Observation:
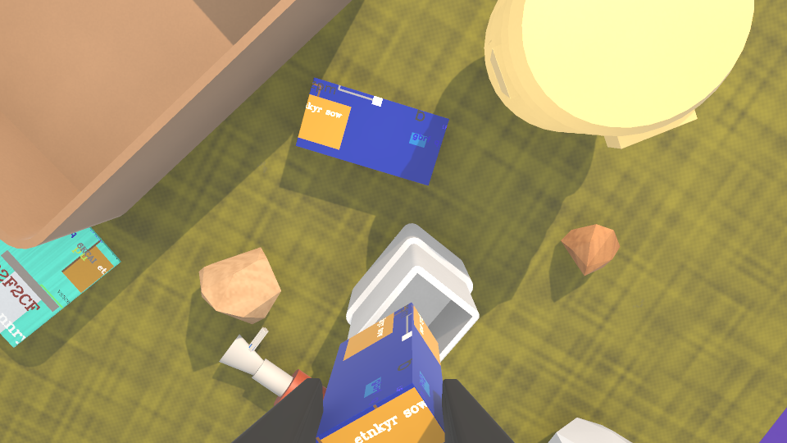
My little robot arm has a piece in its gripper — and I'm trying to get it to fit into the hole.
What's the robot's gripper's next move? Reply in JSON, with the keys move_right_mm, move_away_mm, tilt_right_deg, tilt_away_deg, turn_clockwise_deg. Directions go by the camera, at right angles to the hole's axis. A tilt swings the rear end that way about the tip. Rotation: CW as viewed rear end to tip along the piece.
{"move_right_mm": 6.3, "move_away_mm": -1.3, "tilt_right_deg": 2, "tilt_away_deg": 0, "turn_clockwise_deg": -19}

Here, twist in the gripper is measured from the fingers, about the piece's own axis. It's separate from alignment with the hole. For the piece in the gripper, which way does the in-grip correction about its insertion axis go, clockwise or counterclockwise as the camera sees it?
clockwise

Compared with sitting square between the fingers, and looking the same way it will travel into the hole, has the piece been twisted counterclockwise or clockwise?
counterclockwise
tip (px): [389, 343]
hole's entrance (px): [411, 333]
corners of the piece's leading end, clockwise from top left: [340, 343], [411, 301], [437, 342], [367, 383]
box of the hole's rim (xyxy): [351, 272, 472, 392]
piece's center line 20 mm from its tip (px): [385, 377]
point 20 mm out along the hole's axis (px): [414, 365]
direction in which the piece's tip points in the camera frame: [0.03, -0.18, 0.98]

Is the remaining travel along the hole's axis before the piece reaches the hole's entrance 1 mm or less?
no
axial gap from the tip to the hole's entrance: 3.0 mm
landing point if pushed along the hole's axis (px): [389, 339]
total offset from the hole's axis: 6.4 mm
